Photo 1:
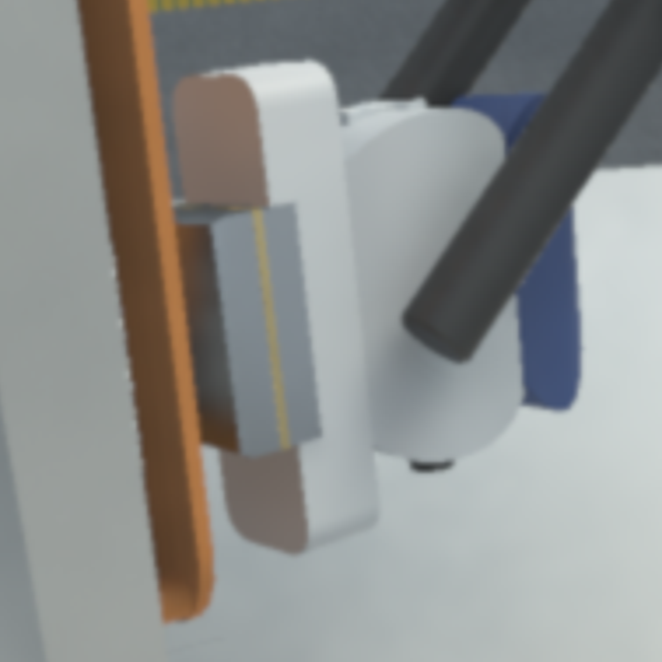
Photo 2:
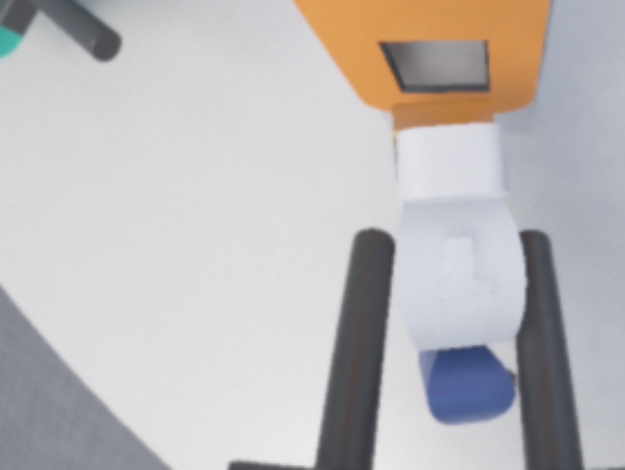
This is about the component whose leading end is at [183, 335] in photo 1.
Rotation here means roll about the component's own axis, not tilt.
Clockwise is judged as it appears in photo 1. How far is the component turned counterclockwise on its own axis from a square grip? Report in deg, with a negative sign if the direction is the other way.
5
